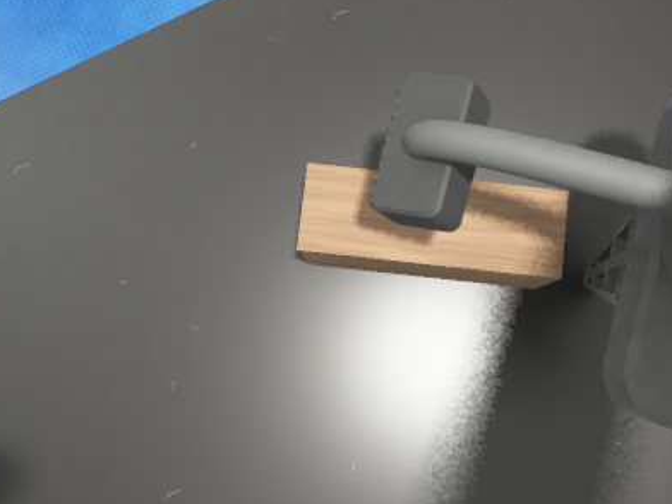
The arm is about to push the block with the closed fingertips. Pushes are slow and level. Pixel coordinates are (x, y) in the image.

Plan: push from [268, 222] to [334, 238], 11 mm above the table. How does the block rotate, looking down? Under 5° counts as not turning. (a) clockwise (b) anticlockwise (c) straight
c
